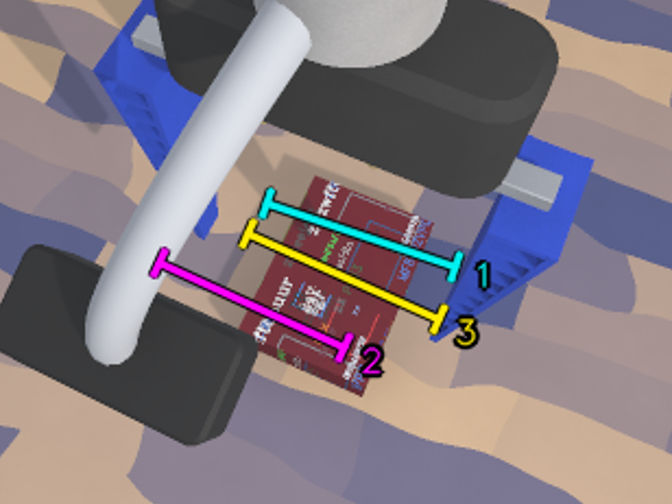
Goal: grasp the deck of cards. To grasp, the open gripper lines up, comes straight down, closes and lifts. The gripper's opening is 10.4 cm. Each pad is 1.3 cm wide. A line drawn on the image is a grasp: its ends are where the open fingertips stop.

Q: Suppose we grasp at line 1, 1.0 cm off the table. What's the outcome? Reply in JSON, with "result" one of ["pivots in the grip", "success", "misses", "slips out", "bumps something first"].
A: {"result": "success"}
